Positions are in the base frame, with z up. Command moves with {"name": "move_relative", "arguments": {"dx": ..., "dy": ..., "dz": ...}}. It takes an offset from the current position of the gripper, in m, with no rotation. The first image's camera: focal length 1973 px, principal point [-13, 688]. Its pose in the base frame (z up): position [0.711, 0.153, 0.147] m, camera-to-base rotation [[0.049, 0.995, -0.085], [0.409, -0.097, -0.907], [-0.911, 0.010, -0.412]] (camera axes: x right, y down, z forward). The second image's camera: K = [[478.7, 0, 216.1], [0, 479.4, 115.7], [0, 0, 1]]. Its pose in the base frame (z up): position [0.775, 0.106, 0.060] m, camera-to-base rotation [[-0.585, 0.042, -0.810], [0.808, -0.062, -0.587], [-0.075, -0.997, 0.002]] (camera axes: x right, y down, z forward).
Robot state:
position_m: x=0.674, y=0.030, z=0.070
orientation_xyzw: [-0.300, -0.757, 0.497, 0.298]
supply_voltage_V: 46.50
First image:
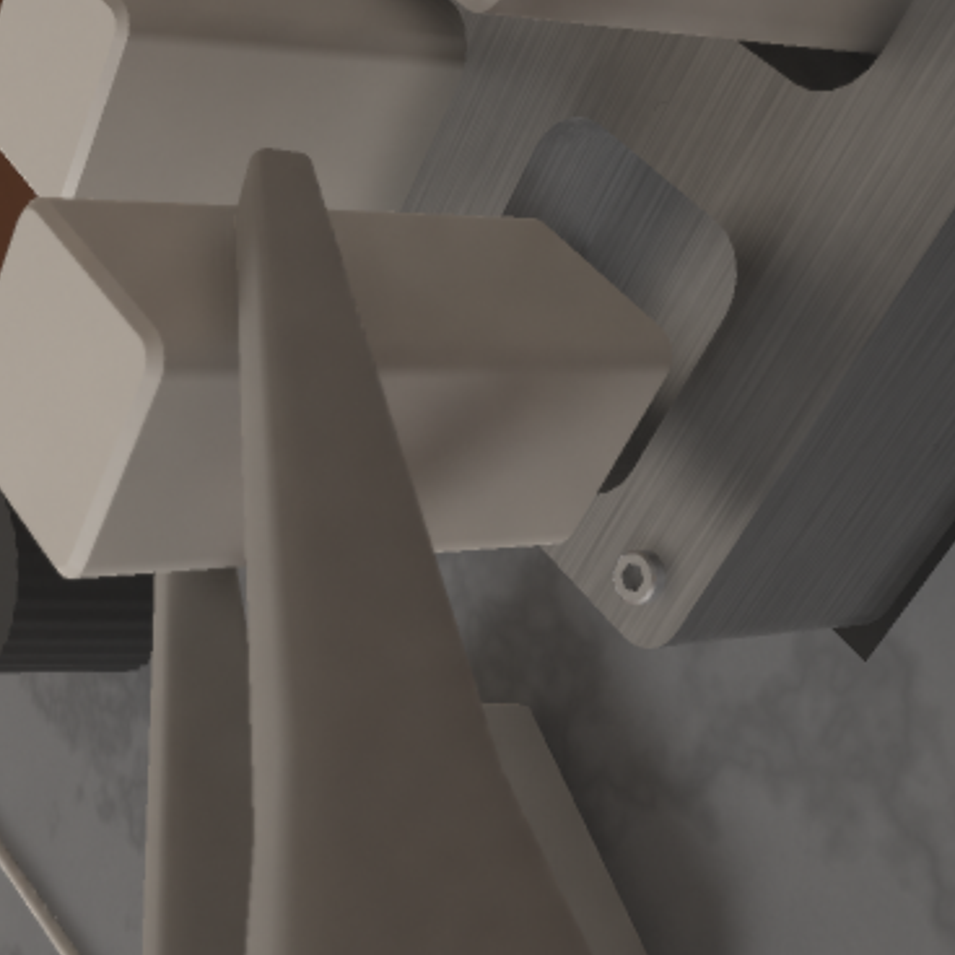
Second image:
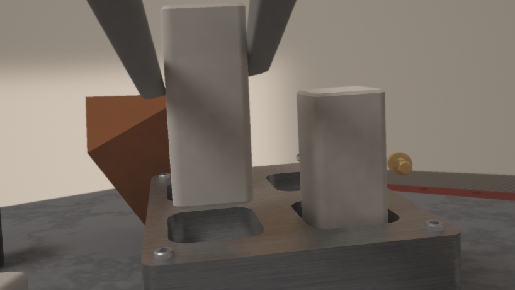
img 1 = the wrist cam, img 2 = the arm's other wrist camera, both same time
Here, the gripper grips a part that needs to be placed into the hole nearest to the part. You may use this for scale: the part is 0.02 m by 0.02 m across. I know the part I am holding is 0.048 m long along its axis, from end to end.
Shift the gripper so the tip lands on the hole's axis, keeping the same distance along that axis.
{"name": "move_relative", "arguments": {"dx": -0.008, "dy": -0.005, "dz": 0.001}}
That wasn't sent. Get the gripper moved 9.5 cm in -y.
{"name": "move_relative", "arguments": {"dx": 0.000, "dy": -0.095, "dz": 0.000}}
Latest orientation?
[-0.300, -0.757, 0.497, 0.298]
